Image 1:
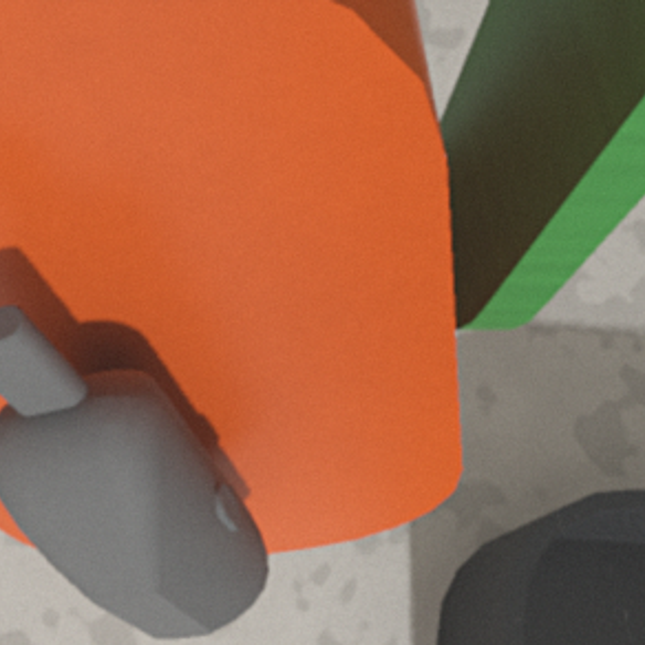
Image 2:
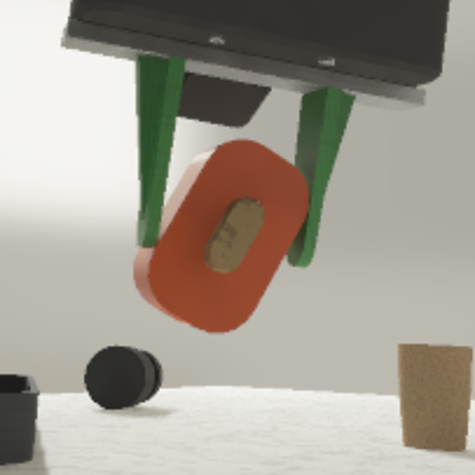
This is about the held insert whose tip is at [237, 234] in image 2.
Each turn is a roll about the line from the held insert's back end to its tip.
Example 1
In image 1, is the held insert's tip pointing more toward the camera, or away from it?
Away
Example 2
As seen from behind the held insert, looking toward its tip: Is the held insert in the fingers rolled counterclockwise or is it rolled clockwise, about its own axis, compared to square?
Counterclockwise
